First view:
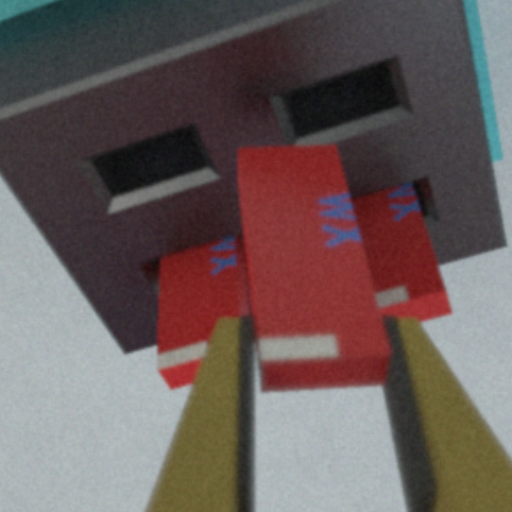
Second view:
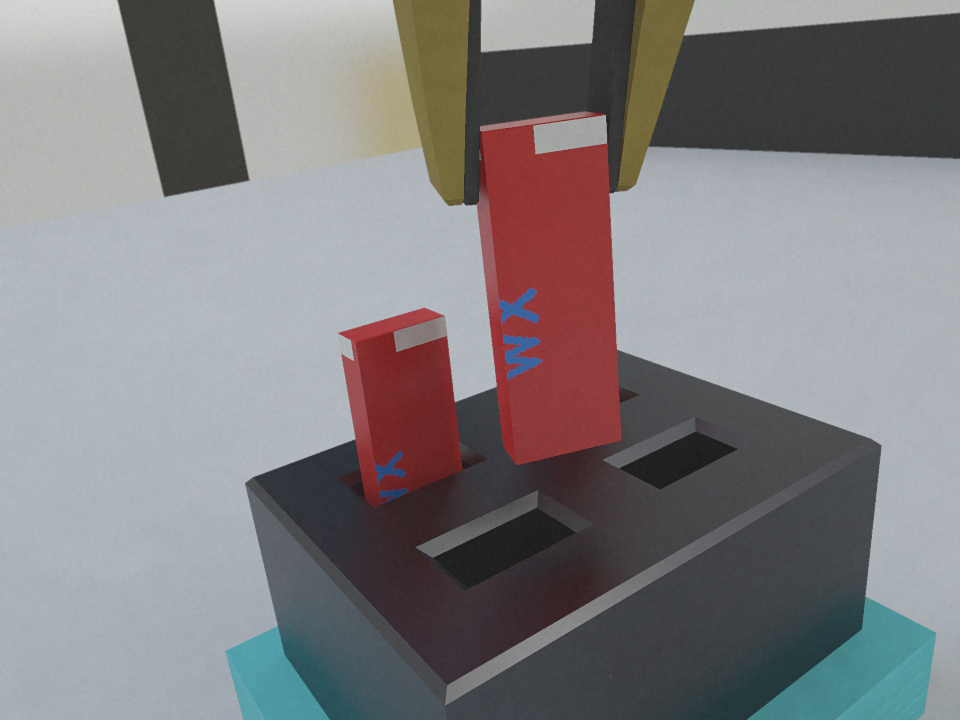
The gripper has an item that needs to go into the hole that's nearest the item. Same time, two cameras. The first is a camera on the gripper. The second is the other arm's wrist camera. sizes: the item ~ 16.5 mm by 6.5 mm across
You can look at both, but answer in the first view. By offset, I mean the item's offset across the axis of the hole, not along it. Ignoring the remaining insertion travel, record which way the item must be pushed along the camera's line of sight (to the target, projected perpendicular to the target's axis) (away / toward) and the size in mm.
Toward, 1.0 mm

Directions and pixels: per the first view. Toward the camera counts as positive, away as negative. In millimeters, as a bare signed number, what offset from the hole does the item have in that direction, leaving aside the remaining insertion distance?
-1.0

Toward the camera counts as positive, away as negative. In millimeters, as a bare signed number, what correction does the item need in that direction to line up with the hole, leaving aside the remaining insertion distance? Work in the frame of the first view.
1.0

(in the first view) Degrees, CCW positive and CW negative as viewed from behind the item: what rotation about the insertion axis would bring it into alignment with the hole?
19°

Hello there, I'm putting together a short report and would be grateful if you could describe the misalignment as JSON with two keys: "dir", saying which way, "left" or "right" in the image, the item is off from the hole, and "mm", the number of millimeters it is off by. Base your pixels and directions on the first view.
{"dir": "left", "mm": 11.5}
